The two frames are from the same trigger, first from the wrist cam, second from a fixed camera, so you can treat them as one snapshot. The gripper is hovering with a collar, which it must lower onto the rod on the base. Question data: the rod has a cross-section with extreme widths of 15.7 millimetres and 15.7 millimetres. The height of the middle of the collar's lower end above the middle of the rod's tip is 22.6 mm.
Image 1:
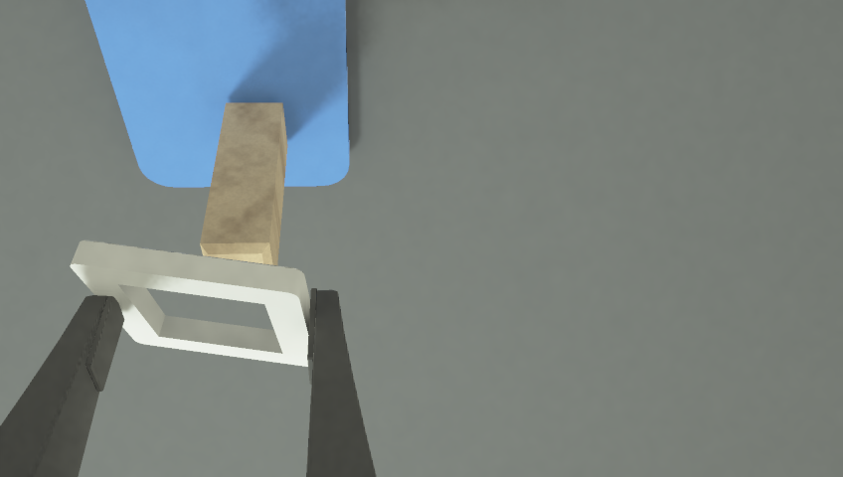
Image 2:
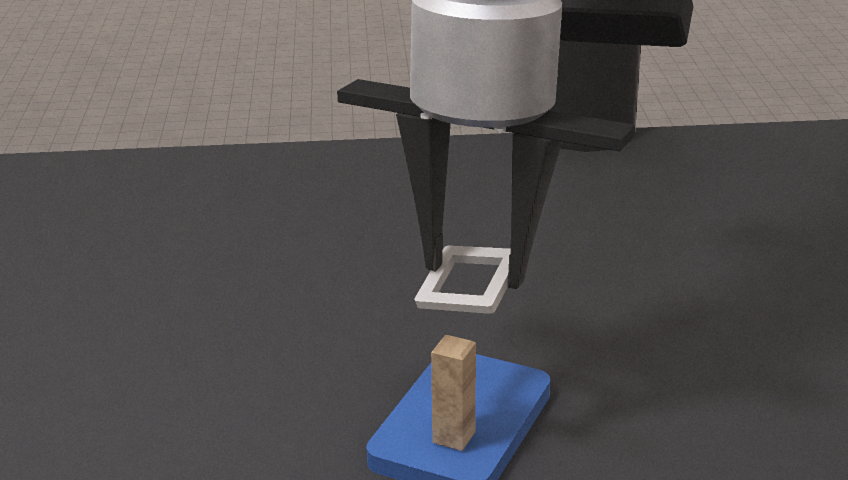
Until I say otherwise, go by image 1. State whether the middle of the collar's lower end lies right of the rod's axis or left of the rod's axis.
Left

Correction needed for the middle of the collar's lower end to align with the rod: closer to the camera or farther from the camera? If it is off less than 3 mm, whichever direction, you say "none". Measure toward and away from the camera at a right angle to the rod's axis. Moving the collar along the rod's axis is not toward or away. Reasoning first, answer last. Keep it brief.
Image 1: leading end at (213, 299), rod at (238, 270)
Image 2: leading end at (470, 282), rod at (453, 344)
Let g be the gap along the axis, d the offset away from image 1's camera, and s the offset to the right in image 1
s ≈ -4.3 mm
In image 1 it looks 6.0 mm out along the axis: 0.78 g + 0.62 d + 0.01 s = 6.0
In image 2 it looks 28.5 mm out along the axis: 0.83 g - 0.45 d - 0.33 s = 28.5
Solving: g = 22.5 mm, d = -18.6 mm
Answer: Farther

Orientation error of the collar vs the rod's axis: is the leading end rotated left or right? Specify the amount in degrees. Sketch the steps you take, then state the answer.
Leading end at (213, 299)
10 mm back along its center line: (199, 347)
If it were straight, that would be at (207, 342)
The difference has a component of 6.8 px left
At about 5.56 px/mm, that's 6.8 / 5.56 = 1.2 mm
Its rear end leans asin(1.2 / 10) = 7° that way, so its leading end points right
Answer: Right, 7°

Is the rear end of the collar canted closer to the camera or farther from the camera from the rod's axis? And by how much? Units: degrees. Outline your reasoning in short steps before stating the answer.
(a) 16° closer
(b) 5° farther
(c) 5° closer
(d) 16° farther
If it were straight, the collar would be seen about 54° from end-on
It's seen about 70° from end-on
Its rear end leans 70 - 54 = 16° farther from the camera, so its leading end points closer to the camera
Answer: d

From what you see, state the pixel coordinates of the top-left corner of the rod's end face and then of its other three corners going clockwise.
(208, 254), (261, 253), (267, 285), (216, 287)

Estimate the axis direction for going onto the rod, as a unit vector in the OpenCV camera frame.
[-0.07, -0.74, 0.67]

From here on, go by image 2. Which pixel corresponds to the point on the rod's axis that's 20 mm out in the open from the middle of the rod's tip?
(453, 307)

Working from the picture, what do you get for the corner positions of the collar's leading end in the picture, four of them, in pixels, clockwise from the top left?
(448, 252), (523, 257), (493, 314), (416, 308)

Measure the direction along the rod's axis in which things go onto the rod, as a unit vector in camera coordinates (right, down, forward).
[0.01, 0.87, 0.49]

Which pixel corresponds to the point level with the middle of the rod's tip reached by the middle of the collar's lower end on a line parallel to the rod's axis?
(469, 323)

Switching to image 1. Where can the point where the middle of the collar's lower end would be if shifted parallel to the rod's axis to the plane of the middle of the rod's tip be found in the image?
(226, 214)

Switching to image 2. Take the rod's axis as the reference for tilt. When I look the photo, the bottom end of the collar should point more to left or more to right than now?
left

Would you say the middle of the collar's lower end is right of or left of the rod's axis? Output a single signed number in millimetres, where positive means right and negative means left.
7.6

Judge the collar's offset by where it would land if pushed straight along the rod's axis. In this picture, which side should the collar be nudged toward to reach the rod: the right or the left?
It should be nudged toward the left.
